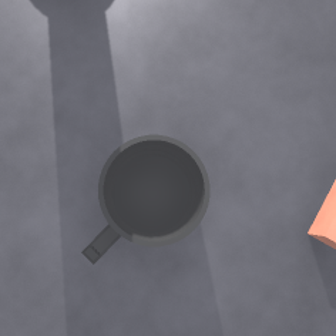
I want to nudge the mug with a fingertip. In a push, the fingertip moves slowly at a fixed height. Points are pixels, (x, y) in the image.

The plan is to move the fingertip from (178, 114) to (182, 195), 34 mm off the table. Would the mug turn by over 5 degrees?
Yes.
